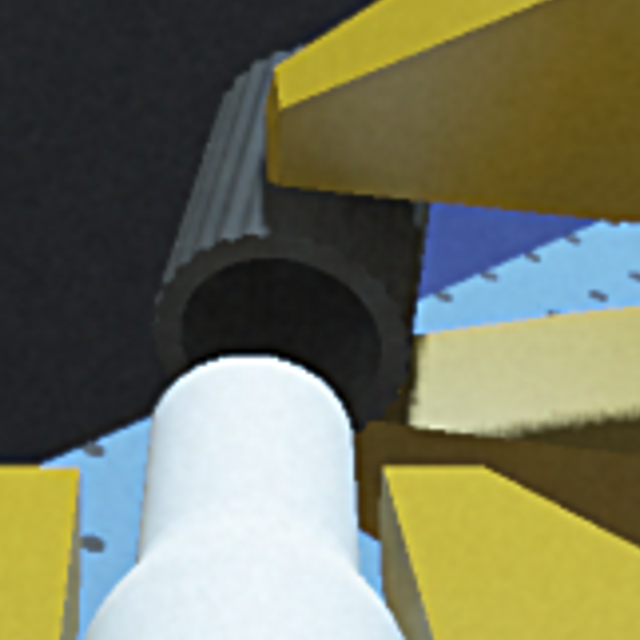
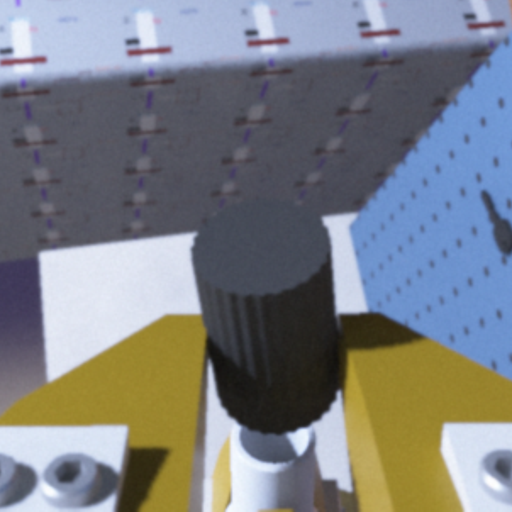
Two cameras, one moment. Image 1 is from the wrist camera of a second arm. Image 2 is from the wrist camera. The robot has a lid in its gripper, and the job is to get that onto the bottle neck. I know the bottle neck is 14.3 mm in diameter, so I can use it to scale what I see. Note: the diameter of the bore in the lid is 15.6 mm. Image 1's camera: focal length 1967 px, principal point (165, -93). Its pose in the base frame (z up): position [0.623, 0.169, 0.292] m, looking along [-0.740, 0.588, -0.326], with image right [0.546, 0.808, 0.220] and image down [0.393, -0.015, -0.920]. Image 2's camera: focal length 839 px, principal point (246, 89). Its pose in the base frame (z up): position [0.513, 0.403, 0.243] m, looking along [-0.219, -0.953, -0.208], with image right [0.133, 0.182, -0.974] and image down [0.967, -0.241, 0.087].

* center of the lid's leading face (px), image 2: (278, 380)
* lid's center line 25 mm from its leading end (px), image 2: (263, 265)
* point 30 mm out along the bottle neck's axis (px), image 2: (275, 290)
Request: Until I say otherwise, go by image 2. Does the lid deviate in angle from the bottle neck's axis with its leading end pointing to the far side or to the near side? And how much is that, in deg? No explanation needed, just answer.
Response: far side, 8°
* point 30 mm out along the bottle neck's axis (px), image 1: (255, 235)
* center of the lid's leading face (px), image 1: (280, 342)
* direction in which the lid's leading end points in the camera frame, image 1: [-0.19, 0.42, -0.89]
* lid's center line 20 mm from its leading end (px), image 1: (312, 199)
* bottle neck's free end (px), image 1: (250, 443)
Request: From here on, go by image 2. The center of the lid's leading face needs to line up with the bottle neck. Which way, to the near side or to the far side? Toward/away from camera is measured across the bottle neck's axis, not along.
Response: far side
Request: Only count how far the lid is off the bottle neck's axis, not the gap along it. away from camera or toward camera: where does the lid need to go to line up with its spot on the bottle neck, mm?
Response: away from camera, 2.1 mm
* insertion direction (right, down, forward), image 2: [0.00, 0.92, 0.40]
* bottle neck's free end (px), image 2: (273, 436)
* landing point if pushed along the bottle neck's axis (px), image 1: (280, 450)
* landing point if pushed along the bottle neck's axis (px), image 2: (277, 445)
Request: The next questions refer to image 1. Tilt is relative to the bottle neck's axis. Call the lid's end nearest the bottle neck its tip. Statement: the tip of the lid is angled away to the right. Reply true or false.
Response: false
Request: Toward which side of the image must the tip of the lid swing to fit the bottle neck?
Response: Right
